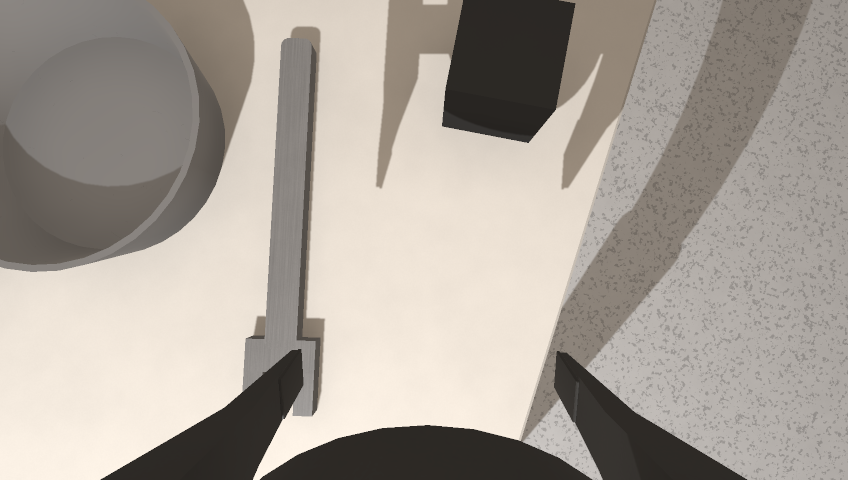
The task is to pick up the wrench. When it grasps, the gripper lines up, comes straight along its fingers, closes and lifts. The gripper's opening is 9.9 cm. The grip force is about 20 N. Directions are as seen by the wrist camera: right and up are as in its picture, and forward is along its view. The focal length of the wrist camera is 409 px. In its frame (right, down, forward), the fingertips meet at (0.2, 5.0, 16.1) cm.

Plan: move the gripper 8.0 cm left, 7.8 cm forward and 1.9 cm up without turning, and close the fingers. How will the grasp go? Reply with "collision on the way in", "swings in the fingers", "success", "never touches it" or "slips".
success

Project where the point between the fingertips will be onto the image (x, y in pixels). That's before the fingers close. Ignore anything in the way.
(289, 293)

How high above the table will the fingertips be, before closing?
0.7 cm

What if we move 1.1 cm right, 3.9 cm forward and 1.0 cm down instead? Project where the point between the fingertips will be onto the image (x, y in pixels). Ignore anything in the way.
(449, 363)

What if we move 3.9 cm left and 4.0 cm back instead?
(297, 410)

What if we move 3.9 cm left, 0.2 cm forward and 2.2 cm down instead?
(328, 423)
